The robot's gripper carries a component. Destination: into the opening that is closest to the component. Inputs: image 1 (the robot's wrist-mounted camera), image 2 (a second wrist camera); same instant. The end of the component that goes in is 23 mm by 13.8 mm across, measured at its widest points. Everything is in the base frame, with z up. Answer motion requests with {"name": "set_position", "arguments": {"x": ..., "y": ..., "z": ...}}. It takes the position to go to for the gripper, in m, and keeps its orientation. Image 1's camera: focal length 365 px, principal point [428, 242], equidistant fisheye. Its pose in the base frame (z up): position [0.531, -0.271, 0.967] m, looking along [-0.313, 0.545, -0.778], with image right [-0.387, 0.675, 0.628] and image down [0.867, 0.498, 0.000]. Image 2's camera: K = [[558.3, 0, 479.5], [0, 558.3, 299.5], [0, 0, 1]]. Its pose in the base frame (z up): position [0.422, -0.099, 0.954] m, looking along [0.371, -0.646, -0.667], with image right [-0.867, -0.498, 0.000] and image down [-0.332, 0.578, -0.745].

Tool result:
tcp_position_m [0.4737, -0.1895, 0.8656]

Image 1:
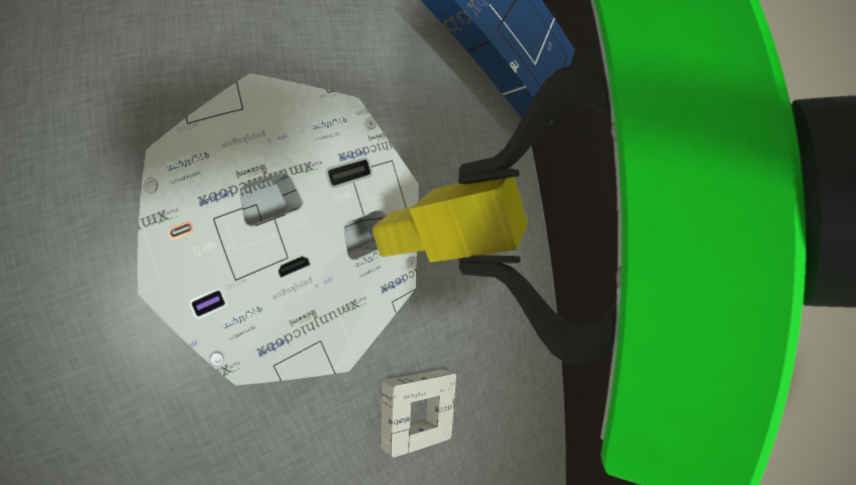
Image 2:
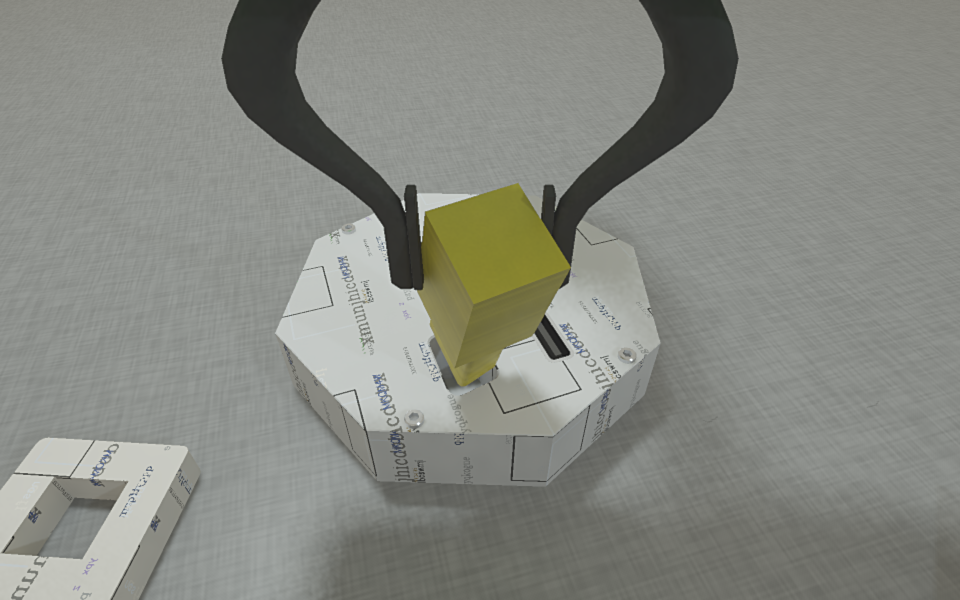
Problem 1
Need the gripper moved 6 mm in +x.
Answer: {"name": "set_position", "arguments": {"x": 0.4797, "y": -0.1895, "z": 0.8656}}

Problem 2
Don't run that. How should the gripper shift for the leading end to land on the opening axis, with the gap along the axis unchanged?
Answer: {"name": "set_position", "arguments": {"x": 0.4760, "y": -0.1928, "z": 0.8656}}
